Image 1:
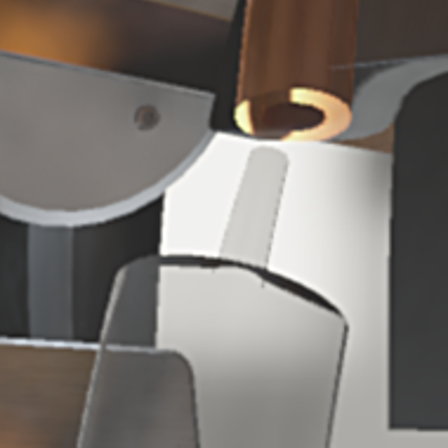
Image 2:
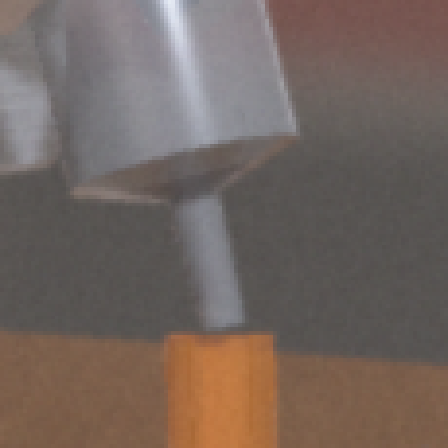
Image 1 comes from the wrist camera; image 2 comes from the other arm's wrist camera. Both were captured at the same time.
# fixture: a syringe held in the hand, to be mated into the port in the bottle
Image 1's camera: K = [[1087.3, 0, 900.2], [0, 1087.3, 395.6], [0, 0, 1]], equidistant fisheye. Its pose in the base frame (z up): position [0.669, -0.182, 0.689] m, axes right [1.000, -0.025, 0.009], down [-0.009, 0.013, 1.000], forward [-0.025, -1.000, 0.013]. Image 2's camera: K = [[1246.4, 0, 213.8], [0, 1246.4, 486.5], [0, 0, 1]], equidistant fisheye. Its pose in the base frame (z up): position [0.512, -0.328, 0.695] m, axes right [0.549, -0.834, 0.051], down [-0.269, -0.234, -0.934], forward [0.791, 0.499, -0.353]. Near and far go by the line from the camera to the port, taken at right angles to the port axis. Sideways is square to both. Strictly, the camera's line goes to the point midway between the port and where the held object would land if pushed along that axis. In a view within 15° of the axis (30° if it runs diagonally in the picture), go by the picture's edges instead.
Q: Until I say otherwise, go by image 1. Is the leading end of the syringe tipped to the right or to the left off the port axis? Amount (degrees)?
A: Right, 12°

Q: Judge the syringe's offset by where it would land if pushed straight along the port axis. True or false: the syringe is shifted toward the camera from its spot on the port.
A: False

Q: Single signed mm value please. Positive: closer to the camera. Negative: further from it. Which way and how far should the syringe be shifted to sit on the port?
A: 6

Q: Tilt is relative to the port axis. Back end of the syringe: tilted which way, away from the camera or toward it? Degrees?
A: Toward the camera, 5°

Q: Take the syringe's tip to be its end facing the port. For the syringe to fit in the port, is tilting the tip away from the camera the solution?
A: No

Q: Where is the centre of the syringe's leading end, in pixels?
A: (269, 156)

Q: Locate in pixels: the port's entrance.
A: (293, 117)

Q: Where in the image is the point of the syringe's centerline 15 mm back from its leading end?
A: (232, 304)

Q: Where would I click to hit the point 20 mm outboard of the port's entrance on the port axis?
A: (288, 336)

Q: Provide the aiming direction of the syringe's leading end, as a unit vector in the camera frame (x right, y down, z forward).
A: [-0.02, -0.94, 0.34]

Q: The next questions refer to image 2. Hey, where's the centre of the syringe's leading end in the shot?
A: (224, 326)

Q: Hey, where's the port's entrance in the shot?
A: (219, 336)

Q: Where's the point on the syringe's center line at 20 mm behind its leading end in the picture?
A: (173, 121)

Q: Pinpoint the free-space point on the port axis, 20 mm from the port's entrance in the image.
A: (215, 135)

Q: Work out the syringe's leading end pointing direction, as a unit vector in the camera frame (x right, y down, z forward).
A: [0.24, 0.96, 0.14]

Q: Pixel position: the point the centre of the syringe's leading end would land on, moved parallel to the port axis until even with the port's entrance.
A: (224, 338)

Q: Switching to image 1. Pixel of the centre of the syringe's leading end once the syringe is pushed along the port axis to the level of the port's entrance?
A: (270, 146)
